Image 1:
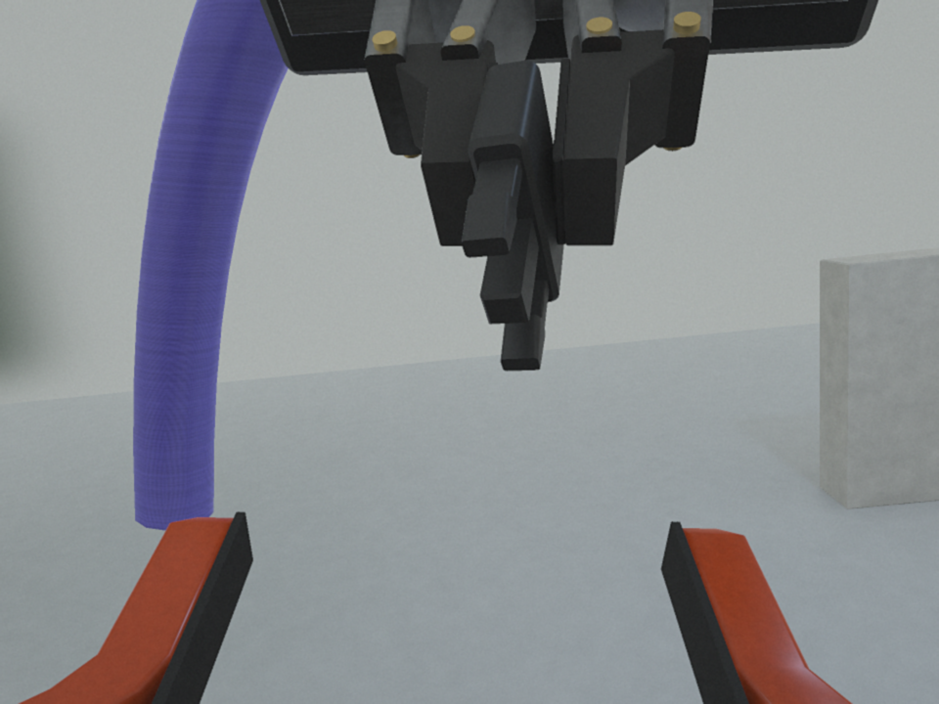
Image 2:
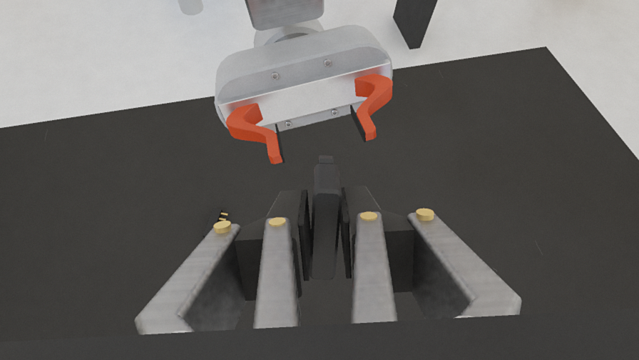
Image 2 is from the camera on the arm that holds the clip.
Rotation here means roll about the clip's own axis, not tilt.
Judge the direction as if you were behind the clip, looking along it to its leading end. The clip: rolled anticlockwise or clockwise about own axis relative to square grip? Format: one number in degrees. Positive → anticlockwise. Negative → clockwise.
-7
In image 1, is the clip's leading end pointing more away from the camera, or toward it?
toward
